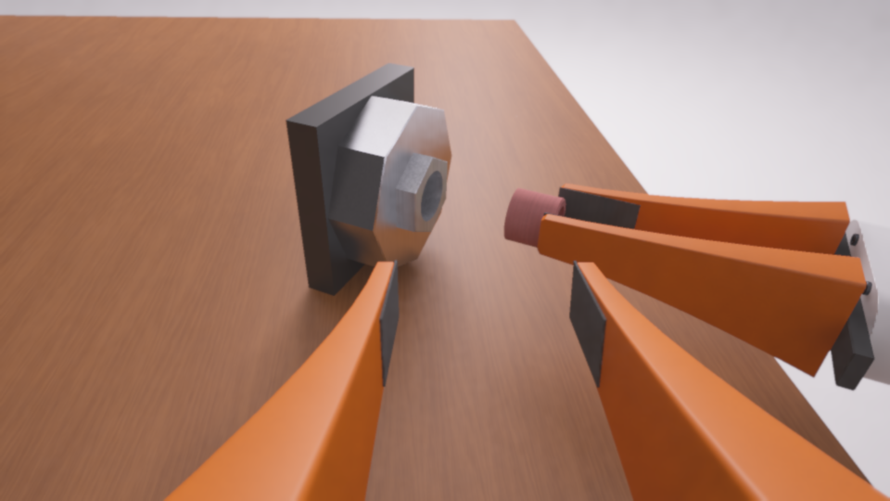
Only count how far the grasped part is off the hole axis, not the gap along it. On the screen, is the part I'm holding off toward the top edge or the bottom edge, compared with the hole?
top
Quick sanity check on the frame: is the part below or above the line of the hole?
Above
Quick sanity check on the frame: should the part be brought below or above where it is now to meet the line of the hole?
Below
